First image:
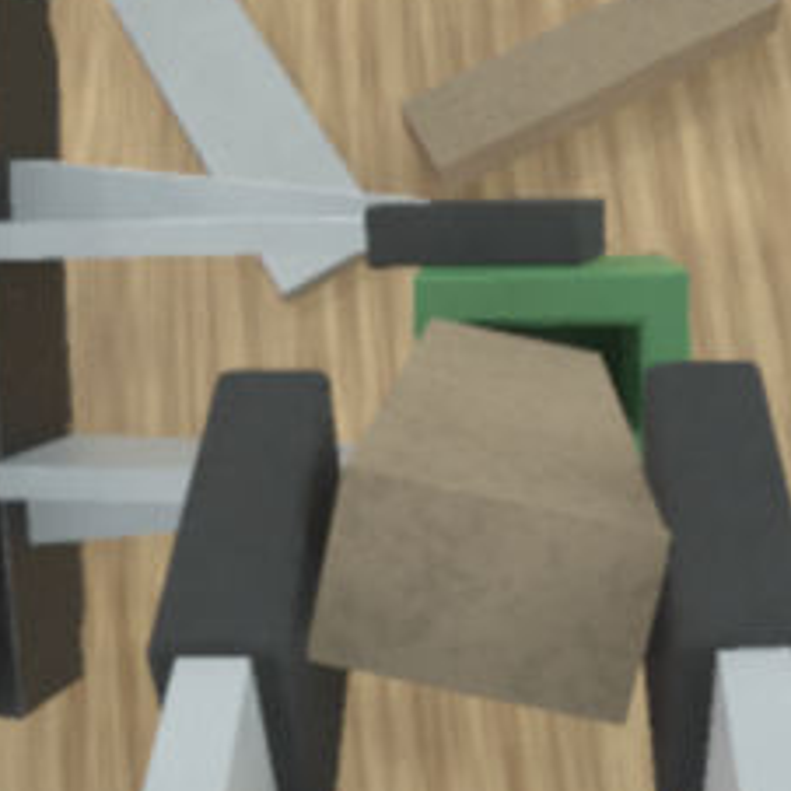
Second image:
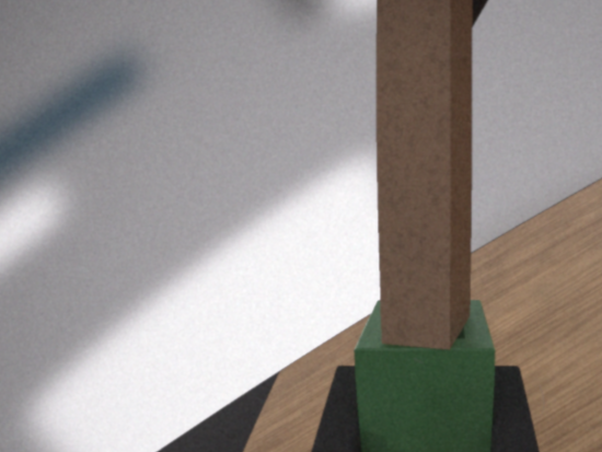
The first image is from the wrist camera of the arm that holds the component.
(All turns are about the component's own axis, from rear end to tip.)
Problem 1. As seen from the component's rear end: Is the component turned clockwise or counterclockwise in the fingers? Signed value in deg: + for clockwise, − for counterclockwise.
+14
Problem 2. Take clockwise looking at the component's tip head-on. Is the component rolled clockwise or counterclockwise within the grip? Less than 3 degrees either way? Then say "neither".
Counterclockwise
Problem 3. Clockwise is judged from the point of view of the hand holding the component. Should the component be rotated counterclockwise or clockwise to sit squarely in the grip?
Counterclockwise
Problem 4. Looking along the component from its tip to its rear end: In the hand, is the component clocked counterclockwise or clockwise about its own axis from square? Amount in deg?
Counterclockwise, 14 degrees
